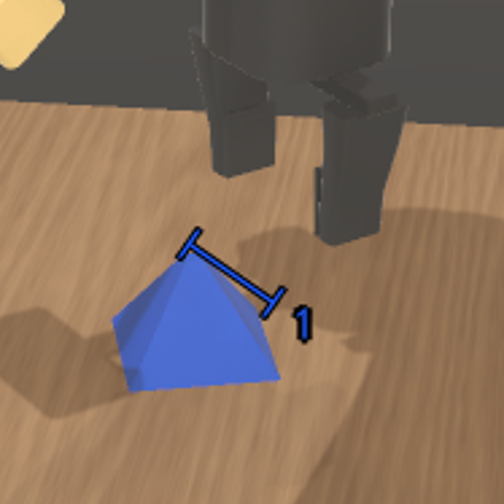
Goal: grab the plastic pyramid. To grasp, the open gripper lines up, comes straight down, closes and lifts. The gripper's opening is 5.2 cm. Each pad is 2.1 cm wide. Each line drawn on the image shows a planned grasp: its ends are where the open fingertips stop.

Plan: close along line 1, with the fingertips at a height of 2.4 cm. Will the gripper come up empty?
Yes
